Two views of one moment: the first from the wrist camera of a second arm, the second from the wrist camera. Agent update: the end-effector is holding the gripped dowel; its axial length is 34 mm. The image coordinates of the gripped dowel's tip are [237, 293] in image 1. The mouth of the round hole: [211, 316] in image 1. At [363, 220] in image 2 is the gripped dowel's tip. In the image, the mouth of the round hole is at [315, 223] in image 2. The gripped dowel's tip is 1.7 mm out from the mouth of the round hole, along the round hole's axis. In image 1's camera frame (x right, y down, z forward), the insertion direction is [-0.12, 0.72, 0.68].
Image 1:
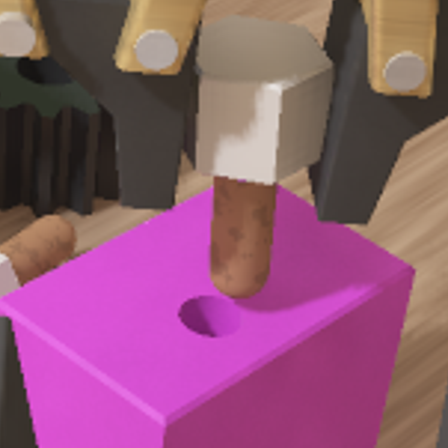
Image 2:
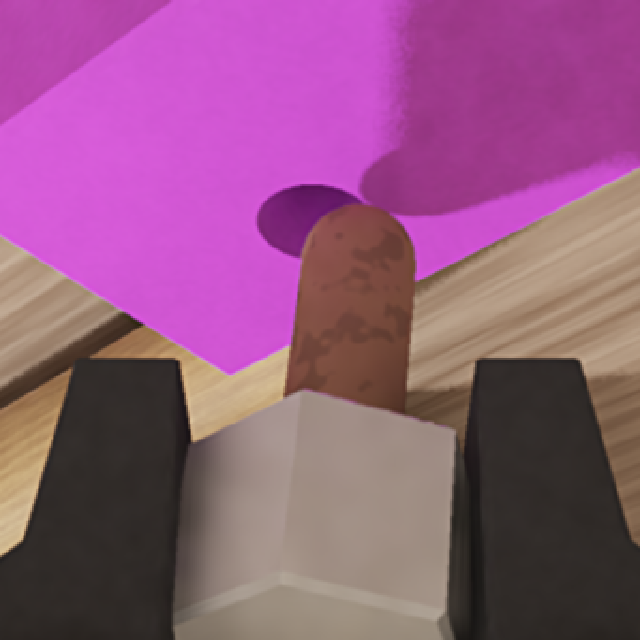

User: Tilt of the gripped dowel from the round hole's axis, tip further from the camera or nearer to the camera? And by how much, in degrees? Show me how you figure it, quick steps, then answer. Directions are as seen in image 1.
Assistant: Tip at [237, 293]
30 mm back along its center line: [253, 77]
If it were straight, that would be at [267, 85]
The difference has a component of 6.4 px further from the camera
At about 4.52 px/mm, that's 6.4 / 4.52 = 1.4 mm
Its back end leans asin(1.4 / 30) = 3° that way, so its tip points nearer to the camera
=> 3° nearer
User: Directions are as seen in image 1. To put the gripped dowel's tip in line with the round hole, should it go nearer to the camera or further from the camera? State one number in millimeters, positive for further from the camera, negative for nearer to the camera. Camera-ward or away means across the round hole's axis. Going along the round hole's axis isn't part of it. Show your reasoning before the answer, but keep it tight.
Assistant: Image 1: tip at [237, 293], round hole at [211, 316]
Image 2: tip at [363, 220], round hole at [315, 223]
Let g be the gap along the axis, d the offset away from image 1's camera, and s the offset to the right in image 1
s ≈ 2.9 mm
In image 1 it looks 3.3 mm out along the axis: 0.79 g + 0.61 d = 3.3
In image 2 it looks -0.4 mm out along the axis: 0.78 g - 0.63 d + 0.08 s = -0.4
Solving: g = 1.7 mm, d = 3.2 mm
=> -3.2
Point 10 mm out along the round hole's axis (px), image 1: [220, 251]
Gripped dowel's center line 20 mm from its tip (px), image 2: [338, 463]
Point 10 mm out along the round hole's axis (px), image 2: [309, 341]
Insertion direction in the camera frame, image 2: [0.04, -0.87, 0.49]
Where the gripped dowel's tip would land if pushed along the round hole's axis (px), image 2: [364, 200]
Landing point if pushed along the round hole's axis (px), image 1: [235, 304]
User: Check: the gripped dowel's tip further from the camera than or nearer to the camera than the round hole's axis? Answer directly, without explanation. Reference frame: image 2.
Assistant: Nearer
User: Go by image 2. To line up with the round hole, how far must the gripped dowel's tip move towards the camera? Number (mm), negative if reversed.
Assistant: -2.7
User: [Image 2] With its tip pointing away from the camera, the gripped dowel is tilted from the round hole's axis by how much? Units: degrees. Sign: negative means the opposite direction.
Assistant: +3
